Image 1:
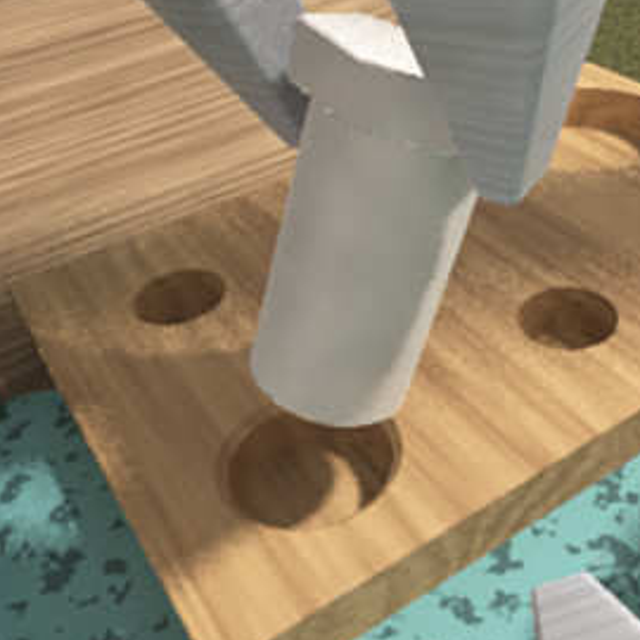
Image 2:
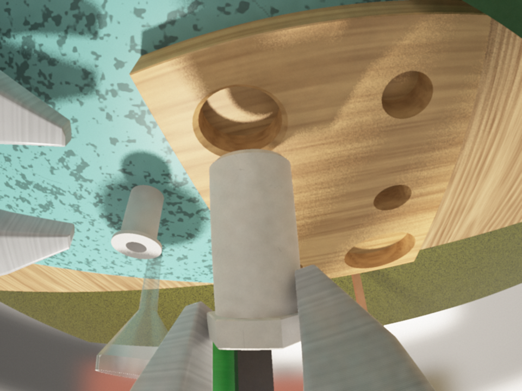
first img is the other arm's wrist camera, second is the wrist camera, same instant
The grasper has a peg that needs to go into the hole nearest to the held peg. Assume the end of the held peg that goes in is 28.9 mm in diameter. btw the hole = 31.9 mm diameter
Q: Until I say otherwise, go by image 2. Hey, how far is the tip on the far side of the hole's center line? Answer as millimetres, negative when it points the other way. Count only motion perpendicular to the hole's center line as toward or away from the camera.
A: 6.5
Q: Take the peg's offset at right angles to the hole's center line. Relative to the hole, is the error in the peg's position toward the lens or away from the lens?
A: Away from the lens
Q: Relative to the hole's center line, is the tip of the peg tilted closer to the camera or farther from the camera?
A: closer
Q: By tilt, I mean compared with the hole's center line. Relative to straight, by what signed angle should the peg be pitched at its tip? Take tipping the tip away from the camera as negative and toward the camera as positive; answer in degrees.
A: -24°
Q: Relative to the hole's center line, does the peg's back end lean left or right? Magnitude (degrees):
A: right, 2°
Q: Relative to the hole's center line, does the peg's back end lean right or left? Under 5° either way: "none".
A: none
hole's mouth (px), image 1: x=308, y=455
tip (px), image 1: x=326, y=383
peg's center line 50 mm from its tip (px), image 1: x=404, y=121
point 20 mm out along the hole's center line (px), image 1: x=288, y=378
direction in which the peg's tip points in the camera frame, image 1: [-0.31, 0.81, 0.50]
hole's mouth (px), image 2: x=240, y=125
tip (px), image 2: x=249, y=163
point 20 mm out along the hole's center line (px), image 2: x=239, y=163
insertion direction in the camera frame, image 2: [-0.05, -0.78, 0.62]
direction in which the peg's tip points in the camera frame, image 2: [-0.07, -0.97, 0.25]
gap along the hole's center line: 13.4 mm
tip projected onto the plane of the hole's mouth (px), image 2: x=248, y=138
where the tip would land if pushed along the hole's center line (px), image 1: x=337, y=433
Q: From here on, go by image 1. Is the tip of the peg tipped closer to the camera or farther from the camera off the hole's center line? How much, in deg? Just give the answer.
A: closer, 5°
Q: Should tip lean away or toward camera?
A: away
